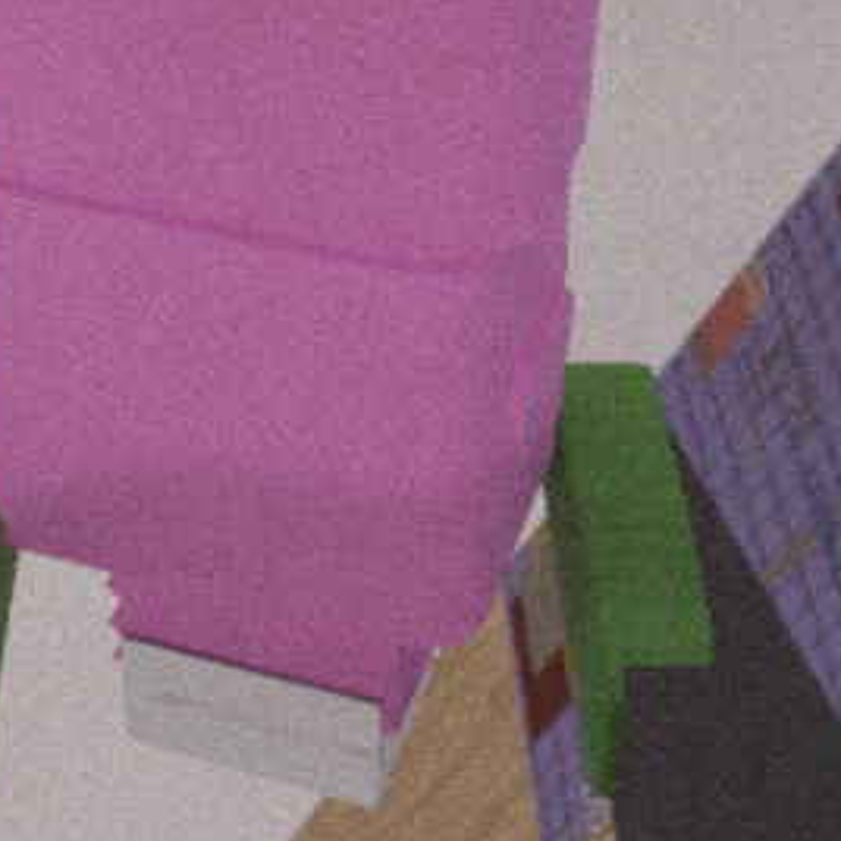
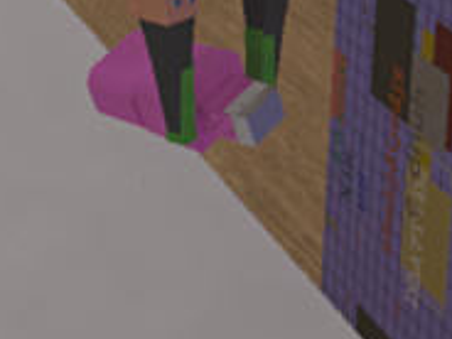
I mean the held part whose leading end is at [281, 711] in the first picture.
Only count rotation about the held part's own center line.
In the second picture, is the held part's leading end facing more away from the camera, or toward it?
toward

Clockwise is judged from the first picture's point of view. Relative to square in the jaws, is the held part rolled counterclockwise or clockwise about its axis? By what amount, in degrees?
20 degrees clockwise

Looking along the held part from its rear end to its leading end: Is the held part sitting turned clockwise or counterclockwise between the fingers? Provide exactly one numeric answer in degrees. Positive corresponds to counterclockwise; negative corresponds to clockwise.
-20

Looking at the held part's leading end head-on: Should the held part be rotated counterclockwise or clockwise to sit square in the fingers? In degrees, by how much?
20 degrees clockwise

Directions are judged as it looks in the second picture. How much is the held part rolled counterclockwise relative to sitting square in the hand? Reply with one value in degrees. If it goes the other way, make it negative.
+20
